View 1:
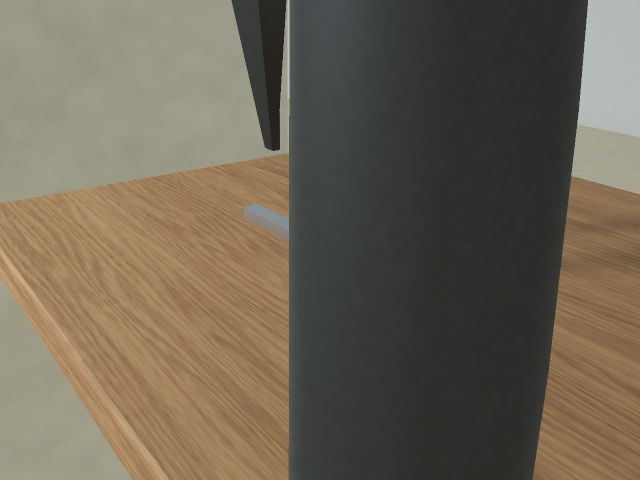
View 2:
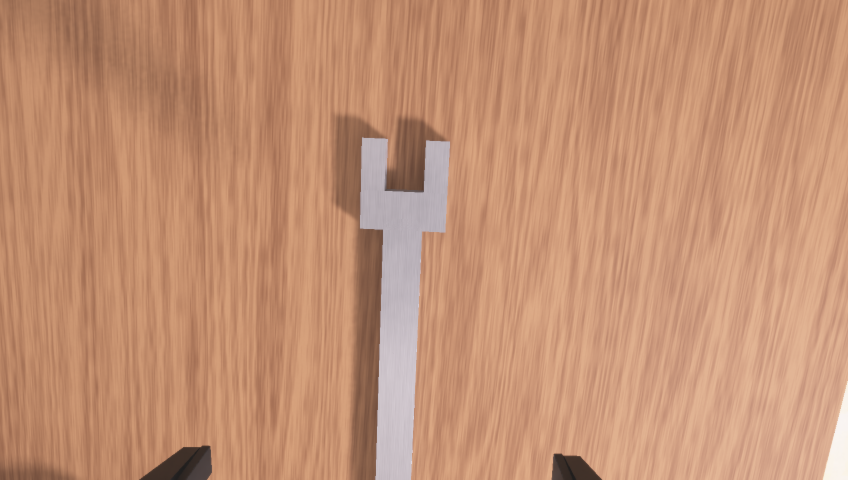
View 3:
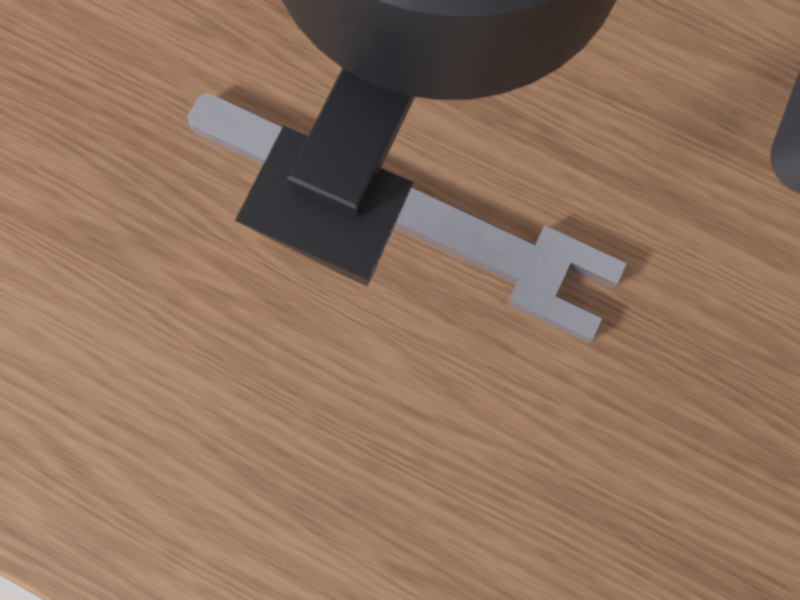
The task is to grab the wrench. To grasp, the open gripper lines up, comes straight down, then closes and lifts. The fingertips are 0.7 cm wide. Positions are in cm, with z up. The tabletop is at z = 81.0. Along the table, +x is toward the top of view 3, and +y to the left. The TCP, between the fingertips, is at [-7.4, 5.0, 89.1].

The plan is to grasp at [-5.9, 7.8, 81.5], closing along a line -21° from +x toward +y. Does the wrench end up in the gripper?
Yes.
